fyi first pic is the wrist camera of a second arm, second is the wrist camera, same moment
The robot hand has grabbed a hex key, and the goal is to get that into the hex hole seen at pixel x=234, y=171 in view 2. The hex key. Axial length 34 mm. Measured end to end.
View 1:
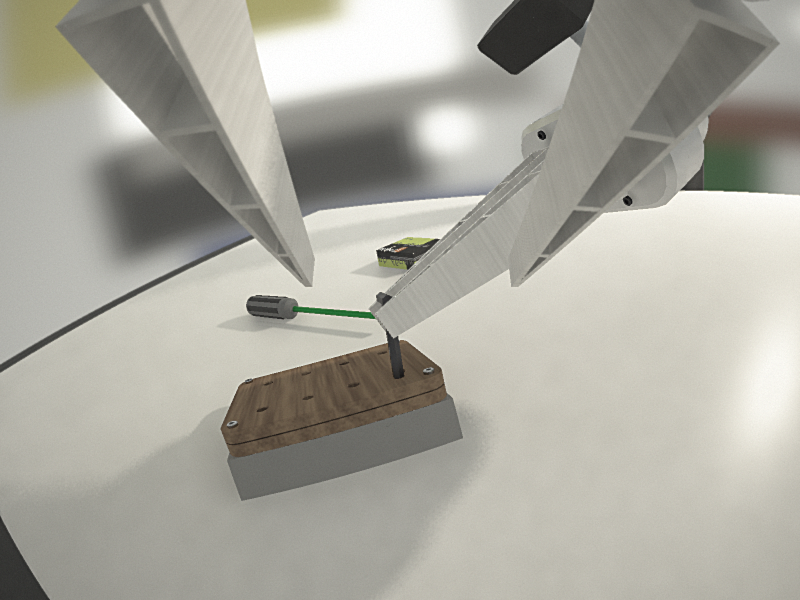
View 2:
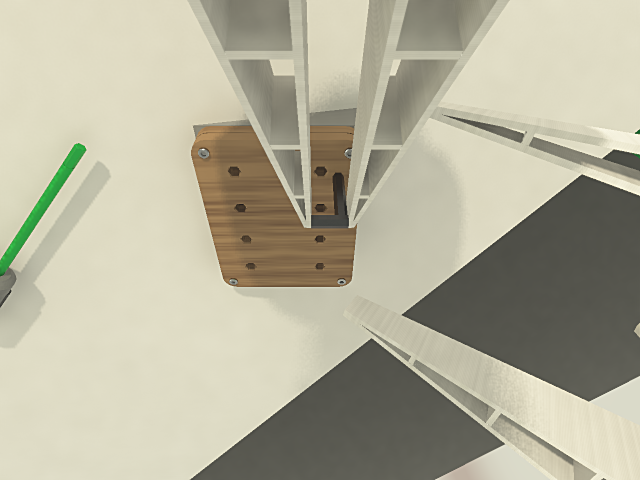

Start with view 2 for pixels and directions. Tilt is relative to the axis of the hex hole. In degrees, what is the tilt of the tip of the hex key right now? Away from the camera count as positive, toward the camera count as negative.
+4°
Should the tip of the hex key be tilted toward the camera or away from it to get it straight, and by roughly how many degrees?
Toward the camera, 4°
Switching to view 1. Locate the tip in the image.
x=398, y=377
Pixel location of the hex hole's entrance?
x=382, y=352
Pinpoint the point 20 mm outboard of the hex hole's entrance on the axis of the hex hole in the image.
x=373, y=313
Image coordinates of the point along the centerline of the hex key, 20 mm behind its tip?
x=391, y=328
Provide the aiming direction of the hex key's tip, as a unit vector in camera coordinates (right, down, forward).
[0.15, 0.98, 0.14]
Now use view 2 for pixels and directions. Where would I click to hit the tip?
x=338, y=176
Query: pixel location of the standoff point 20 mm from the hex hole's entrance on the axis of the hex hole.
x=226, y=202
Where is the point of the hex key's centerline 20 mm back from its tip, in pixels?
x=340, y=203
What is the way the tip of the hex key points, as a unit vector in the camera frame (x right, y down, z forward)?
[0.00, -0.64, 0.76]
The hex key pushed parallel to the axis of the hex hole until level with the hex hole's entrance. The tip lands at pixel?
x=338, y=175
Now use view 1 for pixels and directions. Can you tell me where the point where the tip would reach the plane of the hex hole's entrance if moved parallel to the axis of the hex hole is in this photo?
x=399, y=377
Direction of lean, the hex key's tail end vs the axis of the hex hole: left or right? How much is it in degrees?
4° right
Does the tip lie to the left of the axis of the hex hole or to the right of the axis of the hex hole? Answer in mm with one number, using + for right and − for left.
4.3
